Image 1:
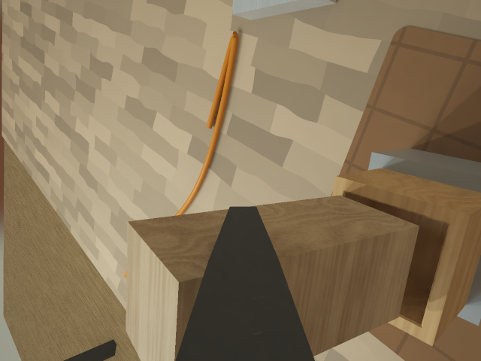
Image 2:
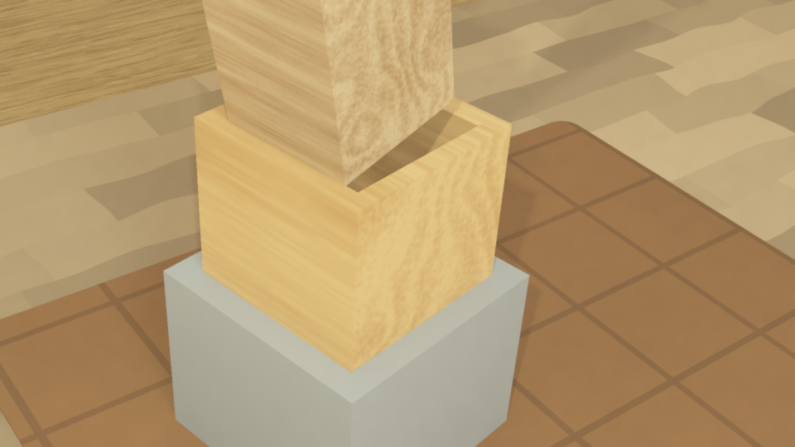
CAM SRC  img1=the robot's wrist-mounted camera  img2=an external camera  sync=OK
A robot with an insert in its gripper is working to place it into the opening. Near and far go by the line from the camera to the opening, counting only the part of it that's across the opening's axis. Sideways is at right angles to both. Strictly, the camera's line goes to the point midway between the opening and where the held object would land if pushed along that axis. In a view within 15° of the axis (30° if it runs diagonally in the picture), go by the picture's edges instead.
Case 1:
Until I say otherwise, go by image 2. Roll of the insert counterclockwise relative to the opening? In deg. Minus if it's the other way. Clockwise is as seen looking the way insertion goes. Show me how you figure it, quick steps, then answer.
Across its tip, its midline runs from [284, 152] to [394, 70]
Matched to the opening, that would run from [283, 151] to [395, 71]
So it's rolled about 1° counterclockwise
So: 1
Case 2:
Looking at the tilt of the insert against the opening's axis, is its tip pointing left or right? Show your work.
Tip at [341, 110]
20 mm back along its center line: [332, 44]
If it were straight, that would be at [343, 37]
The difference has a component of 10.5 px left
At about 4.21 px/mm, that's 10.5 / 4.21 = 2.5 mm
Its rear end leans asin(2.5 / 20) = 7° that way, so its tip points right
So: Right
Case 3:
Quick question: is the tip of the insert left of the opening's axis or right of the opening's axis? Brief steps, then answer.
Tip at [341, 110], opening at [354, 120]
Gap along the axis ≈ 4.4 mm
Pushed straight in, it lands at [341, 125]
Its miss has a component of 13.4 px left
Scale that way ≈ 3.96 px/mm
Offset = 13.4 / 3.96 = 3.4 mm
So: Left
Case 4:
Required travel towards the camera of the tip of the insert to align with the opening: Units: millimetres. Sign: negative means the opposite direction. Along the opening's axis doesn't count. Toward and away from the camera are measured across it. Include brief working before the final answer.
Image 2: tip at [341, 110], opening at [354, 120]
Image 1: tip at [367, 252], opening at [380, 255]
Let g be the gap along the axis, d the offset away from image 2's camera, and s the offset to the right in image 2
s ≈ -3.4 mm
In image 2 it looks 2.4 mm out along the axis: 0.87 g + 0.5 d = 2.4
In image 1 it looks 4.1 mm out along the axis: 0.49 g - 0.86 d + 0.09 s = 4.1
Solving: g = 4.3 mm, d = -2.7 mm
So: -2.7
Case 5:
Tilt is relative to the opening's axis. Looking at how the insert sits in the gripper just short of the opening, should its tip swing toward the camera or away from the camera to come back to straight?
Its tip should swing 9° toward the camera.
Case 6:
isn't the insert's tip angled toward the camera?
no
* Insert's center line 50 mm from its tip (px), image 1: [278, 276]
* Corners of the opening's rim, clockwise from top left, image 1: [344, 192], [448, 224], [420, 325], [328, 278]
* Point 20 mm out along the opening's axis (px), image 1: [358, 267]
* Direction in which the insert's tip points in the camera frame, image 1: [0.83, -0.06, 0.56]
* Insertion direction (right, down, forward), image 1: [0.70, -0.10, 0.71]
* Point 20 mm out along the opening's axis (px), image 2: [357, 49]
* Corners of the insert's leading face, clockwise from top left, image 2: [228, 120], [338, 44], [454, 99], [345, 186]
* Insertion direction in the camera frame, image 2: [-0.05, 0.82, 0.57]
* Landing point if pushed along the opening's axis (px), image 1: [371, 249]
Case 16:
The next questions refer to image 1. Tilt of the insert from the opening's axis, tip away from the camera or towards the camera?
Towards
